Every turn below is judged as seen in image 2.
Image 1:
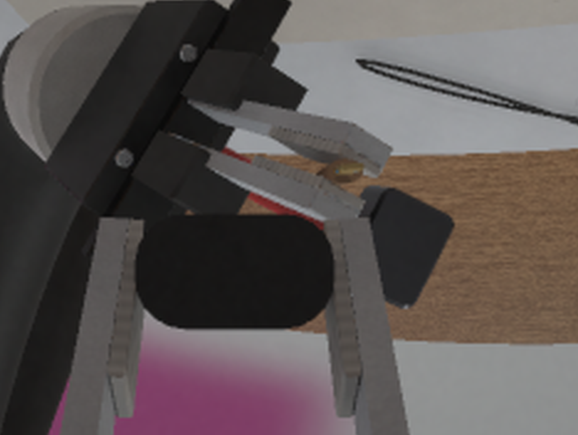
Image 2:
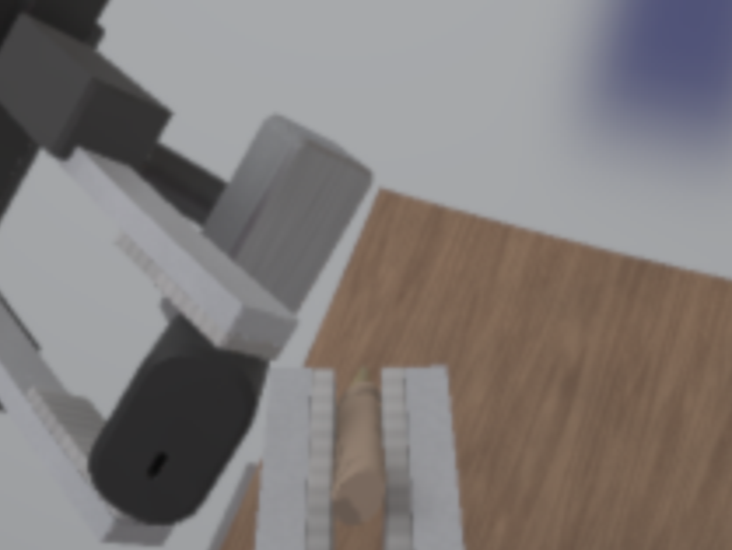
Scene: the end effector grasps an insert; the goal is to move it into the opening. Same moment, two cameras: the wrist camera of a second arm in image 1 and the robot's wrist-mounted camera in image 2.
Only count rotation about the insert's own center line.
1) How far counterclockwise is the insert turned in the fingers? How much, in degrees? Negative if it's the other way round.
-28.8
